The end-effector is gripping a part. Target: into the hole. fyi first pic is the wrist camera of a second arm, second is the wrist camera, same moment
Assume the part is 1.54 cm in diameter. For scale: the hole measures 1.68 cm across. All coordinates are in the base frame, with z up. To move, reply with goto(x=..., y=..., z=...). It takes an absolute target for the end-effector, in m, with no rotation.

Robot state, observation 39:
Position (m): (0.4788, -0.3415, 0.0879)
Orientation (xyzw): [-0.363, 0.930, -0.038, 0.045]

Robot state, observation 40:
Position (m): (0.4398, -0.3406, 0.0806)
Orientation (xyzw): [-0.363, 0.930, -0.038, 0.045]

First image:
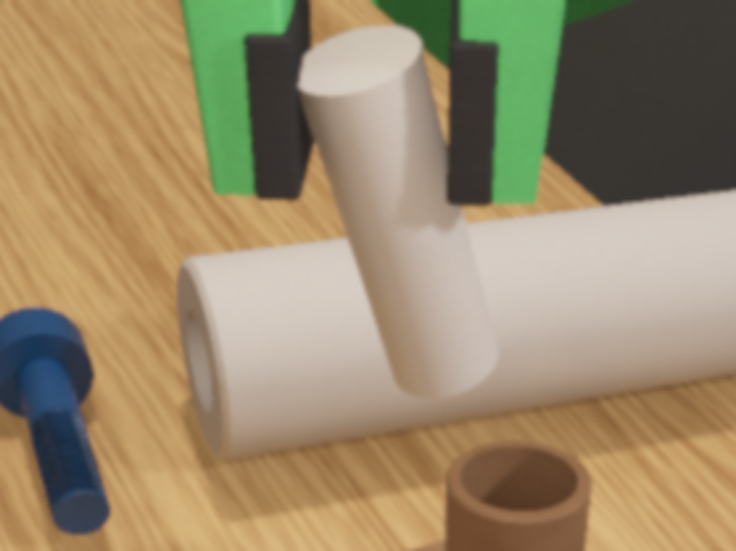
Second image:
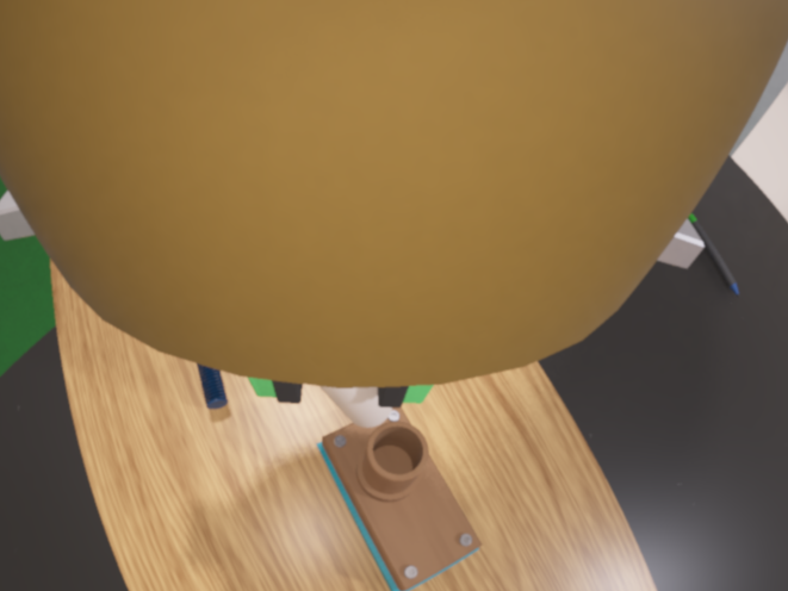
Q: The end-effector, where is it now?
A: (0.4398, -0.3406, 0.0806)
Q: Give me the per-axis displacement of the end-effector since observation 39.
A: (-0.0390, 0.0009, -0.0073)
